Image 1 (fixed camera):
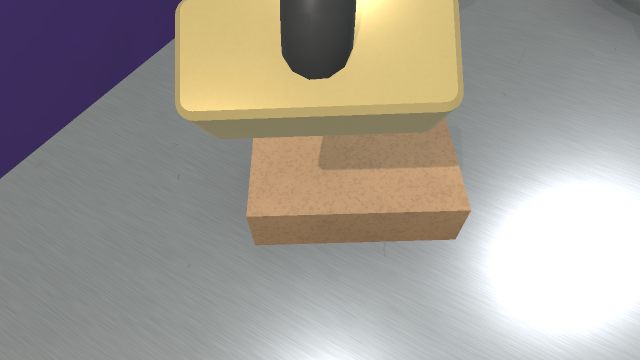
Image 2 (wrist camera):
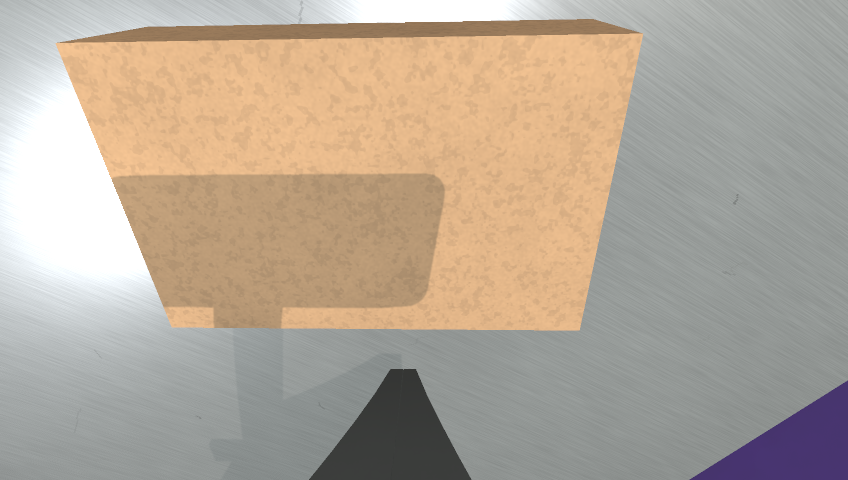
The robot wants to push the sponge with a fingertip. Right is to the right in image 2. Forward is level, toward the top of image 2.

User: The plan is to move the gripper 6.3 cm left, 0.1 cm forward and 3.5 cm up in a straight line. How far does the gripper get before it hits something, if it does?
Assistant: All the way
